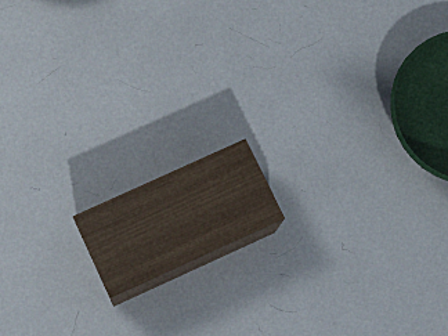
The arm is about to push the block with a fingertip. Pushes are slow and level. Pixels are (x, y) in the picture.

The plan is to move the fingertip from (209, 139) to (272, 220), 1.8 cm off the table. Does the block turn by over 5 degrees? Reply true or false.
true
